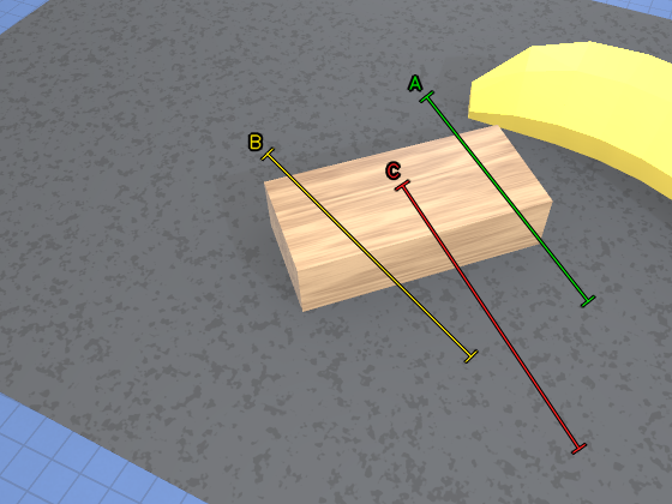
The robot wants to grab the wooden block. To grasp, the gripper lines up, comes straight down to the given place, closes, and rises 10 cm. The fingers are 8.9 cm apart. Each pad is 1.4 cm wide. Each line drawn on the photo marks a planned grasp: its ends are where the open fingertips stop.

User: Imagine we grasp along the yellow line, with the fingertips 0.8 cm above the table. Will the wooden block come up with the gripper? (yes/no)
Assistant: yes
